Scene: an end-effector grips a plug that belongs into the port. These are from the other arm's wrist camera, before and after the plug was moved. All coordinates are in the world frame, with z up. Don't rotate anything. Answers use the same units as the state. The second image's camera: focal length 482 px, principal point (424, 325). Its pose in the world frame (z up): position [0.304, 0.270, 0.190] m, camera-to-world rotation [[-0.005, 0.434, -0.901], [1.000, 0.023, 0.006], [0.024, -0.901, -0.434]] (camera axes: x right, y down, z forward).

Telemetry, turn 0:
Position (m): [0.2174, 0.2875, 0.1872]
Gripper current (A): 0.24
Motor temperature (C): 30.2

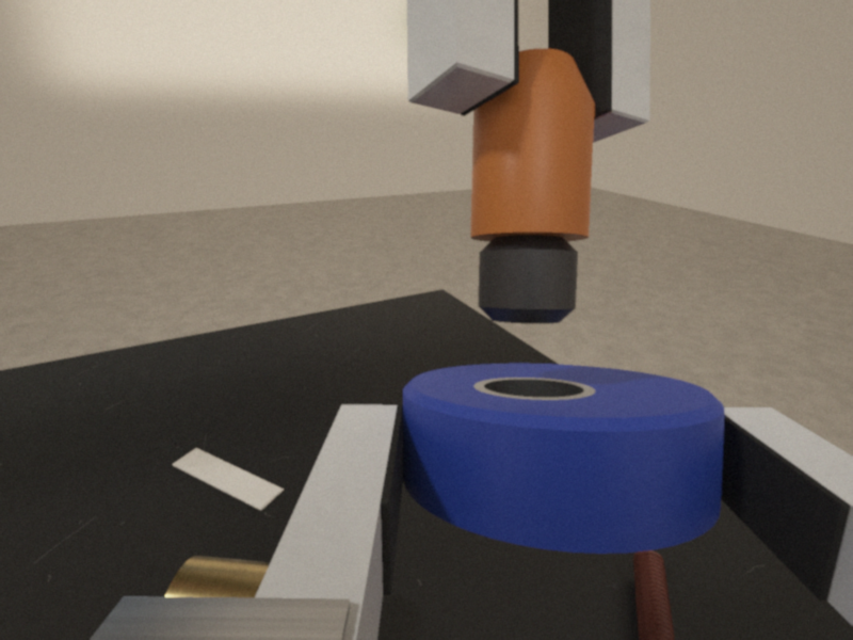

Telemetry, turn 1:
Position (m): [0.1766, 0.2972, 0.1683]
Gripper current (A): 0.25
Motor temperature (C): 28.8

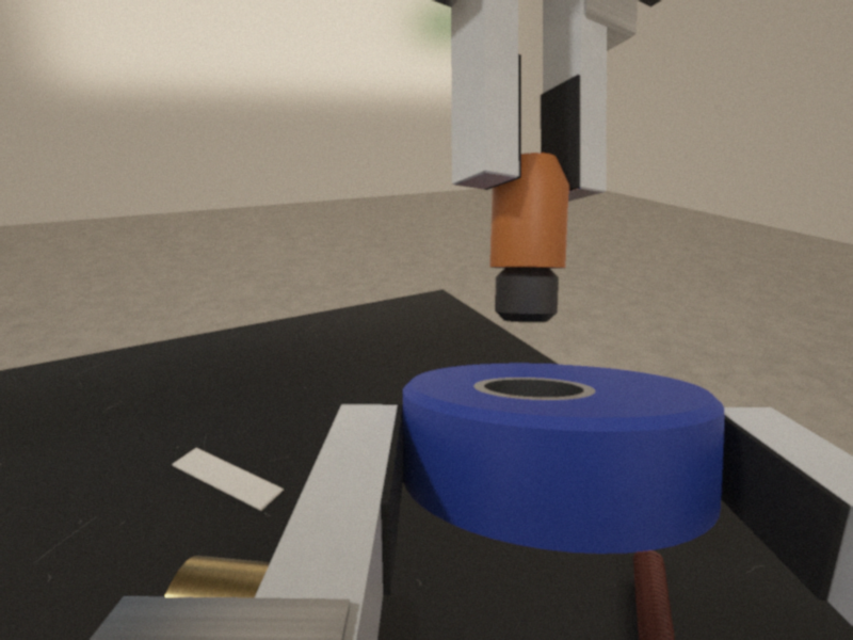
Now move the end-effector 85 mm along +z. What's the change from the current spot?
[0.0000, 0.0000, 0.0850]
